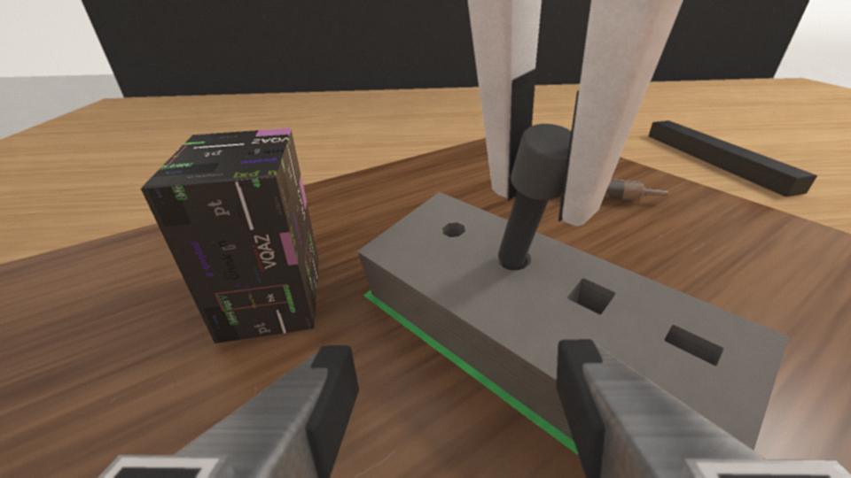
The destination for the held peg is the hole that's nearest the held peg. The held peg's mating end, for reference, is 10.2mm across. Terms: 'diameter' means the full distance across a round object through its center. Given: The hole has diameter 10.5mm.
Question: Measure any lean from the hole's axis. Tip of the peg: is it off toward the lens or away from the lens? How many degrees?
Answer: Away from the lens, 7°
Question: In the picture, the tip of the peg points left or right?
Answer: left
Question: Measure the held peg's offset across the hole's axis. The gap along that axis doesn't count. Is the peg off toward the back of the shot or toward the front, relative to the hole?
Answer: Toward the front
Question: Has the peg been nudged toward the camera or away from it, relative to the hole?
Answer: Toward it
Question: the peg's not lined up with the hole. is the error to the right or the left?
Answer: to the left
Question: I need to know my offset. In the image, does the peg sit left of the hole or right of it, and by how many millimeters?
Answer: Left of it, 1.1 mm
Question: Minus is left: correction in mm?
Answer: 1.1 mm
